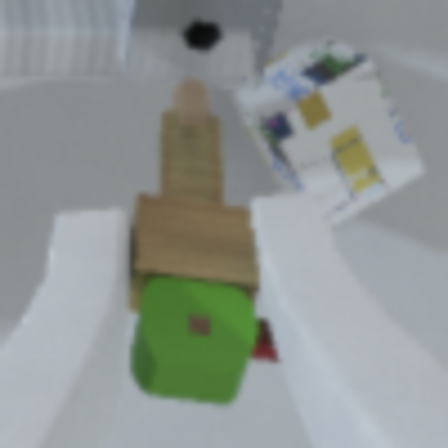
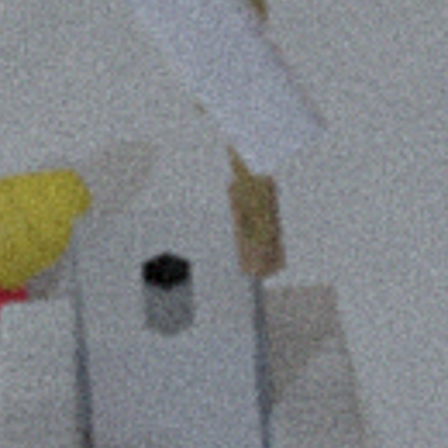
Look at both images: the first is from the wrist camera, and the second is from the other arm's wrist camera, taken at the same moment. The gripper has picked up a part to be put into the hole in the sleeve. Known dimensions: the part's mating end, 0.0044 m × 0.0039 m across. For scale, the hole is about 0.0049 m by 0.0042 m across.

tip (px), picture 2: (262, 261)
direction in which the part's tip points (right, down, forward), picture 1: [0.07, -0.68, 0.73]
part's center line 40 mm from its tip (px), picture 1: (192, 341)
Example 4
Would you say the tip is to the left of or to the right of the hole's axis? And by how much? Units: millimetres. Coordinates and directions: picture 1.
left, 2 mm
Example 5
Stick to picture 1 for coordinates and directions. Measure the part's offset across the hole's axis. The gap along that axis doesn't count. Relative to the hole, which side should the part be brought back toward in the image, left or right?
Right
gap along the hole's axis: 0 mm
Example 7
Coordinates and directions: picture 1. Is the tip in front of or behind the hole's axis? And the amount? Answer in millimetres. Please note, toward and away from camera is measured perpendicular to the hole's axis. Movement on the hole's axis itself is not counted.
behind, 8 mm
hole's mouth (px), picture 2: (166, 271)
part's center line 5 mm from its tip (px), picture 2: (256, 219)
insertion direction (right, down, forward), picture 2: [0.02, 0.77, 0.64]
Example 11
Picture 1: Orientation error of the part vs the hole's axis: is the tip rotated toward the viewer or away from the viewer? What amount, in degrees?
away, 6.0°
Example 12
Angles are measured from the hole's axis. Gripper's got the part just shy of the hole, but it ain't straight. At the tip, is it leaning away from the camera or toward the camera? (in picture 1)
Away
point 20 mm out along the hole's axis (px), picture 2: (153, 77)
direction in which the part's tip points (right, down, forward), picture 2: [0.10, 0.71, 0.70]
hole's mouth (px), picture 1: (201, 36)
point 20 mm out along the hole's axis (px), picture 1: (215, 161)
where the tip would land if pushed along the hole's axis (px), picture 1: (190, 89)
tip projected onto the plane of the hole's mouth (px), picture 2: (262, 264)
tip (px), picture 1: (190, 91)
